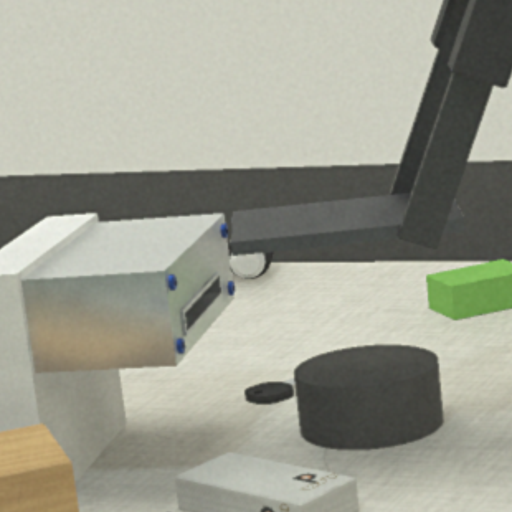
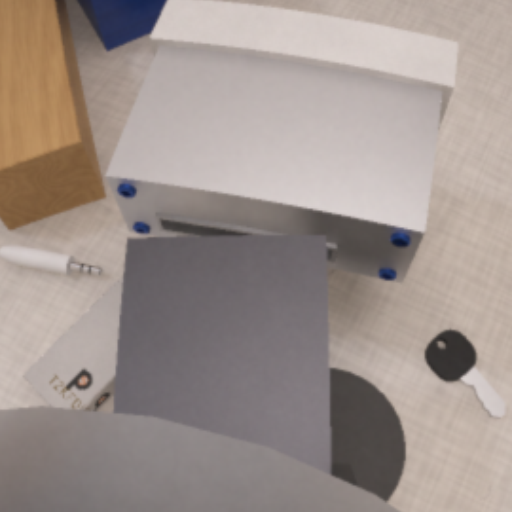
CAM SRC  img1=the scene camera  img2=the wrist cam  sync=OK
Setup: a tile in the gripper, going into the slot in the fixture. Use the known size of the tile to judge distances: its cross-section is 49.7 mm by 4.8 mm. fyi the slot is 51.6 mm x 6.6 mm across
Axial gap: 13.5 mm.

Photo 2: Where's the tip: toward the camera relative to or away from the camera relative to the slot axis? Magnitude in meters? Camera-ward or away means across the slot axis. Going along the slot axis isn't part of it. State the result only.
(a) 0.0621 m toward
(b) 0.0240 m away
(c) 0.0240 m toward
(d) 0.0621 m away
c
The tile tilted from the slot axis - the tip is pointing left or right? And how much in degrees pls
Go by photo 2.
left, 12°
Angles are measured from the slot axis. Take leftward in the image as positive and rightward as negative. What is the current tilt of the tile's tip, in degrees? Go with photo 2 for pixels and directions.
12°
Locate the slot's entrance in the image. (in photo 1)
(203, 302)
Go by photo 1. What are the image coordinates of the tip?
(232, 233)
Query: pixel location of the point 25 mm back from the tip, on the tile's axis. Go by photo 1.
(303, 225)
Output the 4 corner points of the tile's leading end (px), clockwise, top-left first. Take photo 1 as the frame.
(232, 211), (234, 224), (231, 256), (230, 242)
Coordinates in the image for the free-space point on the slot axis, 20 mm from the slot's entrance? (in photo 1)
(258, 299)
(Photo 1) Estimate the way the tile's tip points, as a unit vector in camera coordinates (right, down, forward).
[-0.99, 0.10, 0.07]
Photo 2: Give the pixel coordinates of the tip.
(226, 239)
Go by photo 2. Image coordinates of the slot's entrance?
(244, 238)
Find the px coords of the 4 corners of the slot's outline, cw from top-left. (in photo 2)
(159, 218), (332, 250), (330, 260), (162, 229)
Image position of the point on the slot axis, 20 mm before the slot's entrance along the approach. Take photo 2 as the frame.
(228, 300)
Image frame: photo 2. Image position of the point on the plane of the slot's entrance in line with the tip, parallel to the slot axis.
(238, 194)
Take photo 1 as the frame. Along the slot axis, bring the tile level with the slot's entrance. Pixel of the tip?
(195, 235)
